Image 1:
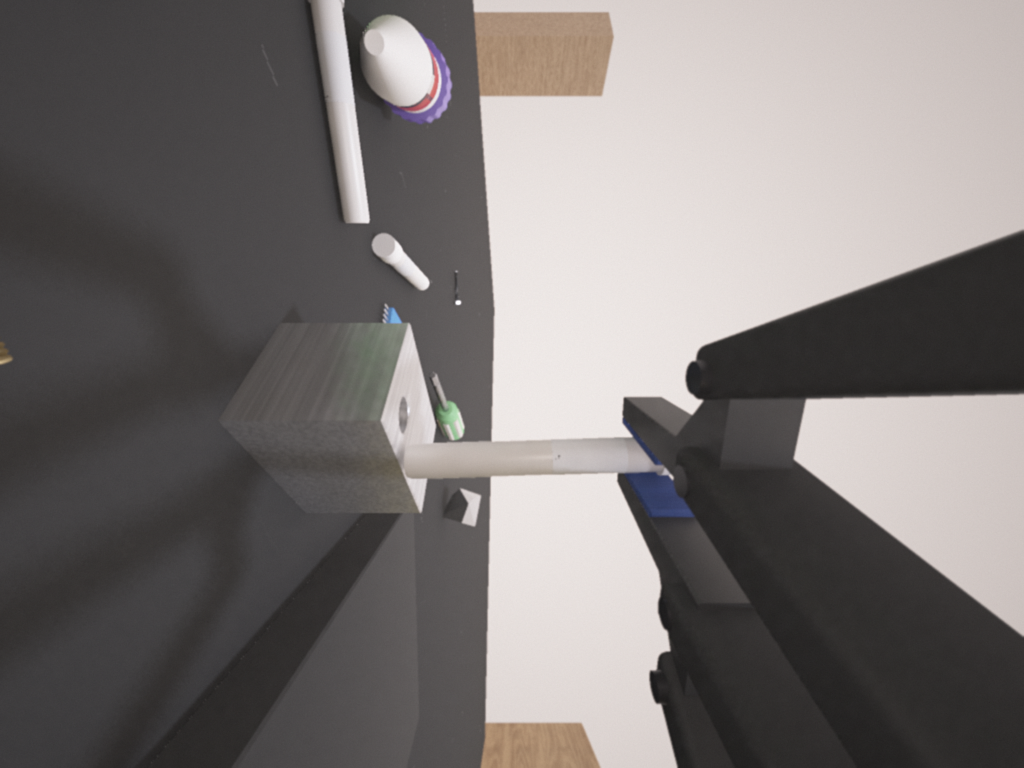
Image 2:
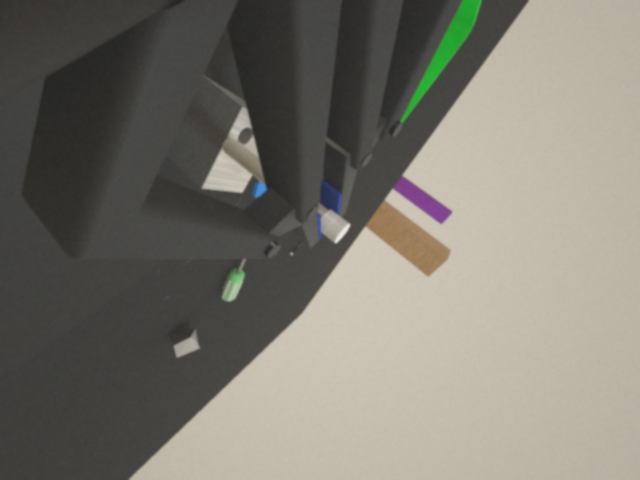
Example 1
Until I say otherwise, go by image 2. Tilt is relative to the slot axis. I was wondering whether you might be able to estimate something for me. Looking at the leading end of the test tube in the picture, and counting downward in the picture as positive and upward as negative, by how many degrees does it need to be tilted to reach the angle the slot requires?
-2°

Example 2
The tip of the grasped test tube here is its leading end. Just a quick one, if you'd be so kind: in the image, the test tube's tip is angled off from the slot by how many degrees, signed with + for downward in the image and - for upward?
+2°

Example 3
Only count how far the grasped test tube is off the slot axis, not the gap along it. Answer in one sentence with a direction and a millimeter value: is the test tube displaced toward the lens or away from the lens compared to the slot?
It is displaced 7 mm toward the lens.

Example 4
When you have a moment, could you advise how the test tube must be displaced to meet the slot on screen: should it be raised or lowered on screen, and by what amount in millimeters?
Raised, 8 mm

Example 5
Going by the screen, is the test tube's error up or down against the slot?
The error is down on the screen.
